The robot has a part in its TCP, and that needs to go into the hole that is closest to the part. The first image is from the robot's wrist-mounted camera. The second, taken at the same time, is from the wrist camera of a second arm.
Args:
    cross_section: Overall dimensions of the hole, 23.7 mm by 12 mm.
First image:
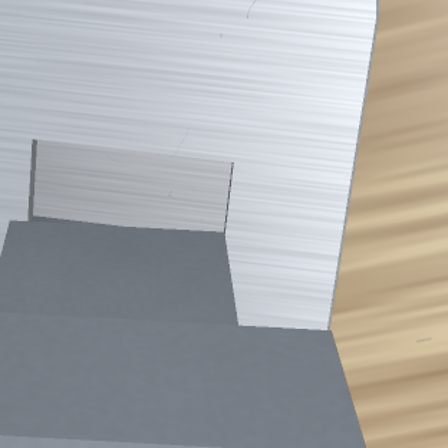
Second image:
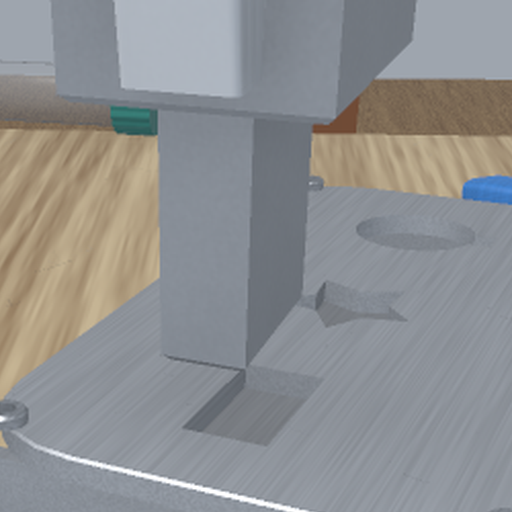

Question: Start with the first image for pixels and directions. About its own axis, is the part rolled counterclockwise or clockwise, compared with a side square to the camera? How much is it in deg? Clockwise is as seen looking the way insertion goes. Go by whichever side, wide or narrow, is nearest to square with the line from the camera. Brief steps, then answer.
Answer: Across its tip, its midline runs from (18, 263) to (211, 273)
Square to the camera, that would run from (18, 263) to (211, 273)
So it's rolled about 0°
So: 0 degrees
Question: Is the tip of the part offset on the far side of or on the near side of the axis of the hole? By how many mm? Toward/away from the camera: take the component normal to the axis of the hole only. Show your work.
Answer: The first image: tip at (114, 268), hole at (128, 197)
The second image: tip at (234, 330), hole at (256, 402)
Let g be the gap along the axis, d the offset away from the first image's camera, and s the offset to the right in the first image
s ≈ 0.2 mm
In the first image it looks 8.0 mm out along the axis: 0.46 g + 0.89 d = 8.0
In the second image it looks 9.5 mm out along the axis: 0.91 g + 0.18 d - 0.38 s = 9.5
Solving: g = 9.7 mm, d = 4.0 mm
So: Far side, 4.0 mm
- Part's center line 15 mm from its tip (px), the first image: (110, 350)
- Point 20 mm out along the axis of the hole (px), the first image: (108, 287)
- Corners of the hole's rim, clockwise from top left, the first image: (32, 139), (233, 162), (222, 253), (27, 230)
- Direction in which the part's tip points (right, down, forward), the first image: [0.02, -0.29, 0.96]
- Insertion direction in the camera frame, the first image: [0.10, -0.29, 0.95]
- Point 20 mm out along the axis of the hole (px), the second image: (265, 261)
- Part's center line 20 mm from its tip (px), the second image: (237, 184)
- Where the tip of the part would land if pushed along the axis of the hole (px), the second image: (230, 396)
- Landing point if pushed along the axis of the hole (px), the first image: (123, 226)
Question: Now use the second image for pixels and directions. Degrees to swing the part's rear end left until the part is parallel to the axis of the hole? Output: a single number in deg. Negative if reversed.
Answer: -2
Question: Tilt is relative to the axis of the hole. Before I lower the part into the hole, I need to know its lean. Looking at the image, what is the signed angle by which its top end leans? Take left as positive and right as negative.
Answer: 2°
